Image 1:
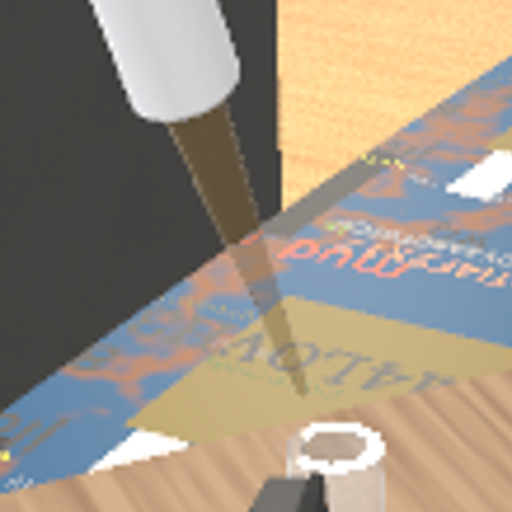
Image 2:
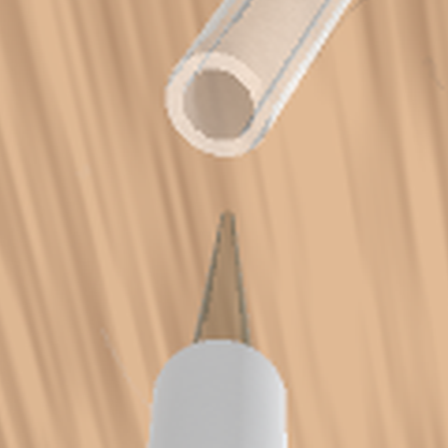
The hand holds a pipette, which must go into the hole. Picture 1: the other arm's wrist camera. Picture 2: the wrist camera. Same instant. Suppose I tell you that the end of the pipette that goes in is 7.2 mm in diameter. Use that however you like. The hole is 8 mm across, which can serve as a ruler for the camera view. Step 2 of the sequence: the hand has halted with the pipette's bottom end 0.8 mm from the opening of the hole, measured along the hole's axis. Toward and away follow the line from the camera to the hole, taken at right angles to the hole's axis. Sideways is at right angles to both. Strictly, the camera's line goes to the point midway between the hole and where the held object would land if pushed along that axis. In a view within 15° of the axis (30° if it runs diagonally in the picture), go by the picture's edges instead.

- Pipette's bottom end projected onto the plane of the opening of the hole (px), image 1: (303, 397)
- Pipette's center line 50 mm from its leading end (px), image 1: (176, 60)
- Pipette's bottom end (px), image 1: (303, 392)
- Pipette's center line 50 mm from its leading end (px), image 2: (218, 418)
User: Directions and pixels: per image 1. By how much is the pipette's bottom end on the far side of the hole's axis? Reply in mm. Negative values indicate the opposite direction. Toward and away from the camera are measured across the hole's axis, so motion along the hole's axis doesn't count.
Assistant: +12.1
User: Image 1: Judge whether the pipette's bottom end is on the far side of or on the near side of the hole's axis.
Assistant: Far side
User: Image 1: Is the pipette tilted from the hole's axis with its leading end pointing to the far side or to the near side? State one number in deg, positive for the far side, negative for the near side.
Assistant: +11
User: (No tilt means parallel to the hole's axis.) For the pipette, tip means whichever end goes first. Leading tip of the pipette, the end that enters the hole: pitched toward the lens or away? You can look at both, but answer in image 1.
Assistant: Away
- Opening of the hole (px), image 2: (218, 105)
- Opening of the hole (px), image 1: (334, 446)
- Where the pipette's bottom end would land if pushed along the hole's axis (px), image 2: (229, 213)
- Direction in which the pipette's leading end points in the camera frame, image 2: [0.00, -0.59, 0.81]
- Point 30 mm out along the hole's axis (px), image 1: (327, 215)
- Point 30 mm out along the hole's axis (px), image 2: (125, 243)
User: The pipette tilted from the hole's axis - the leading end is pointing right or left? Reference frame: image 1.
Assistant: Right
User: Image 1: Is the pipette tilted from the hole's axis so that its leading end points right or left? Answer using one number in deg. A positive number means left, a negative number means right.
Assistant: -14
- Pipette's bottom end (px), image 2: (227, 217)
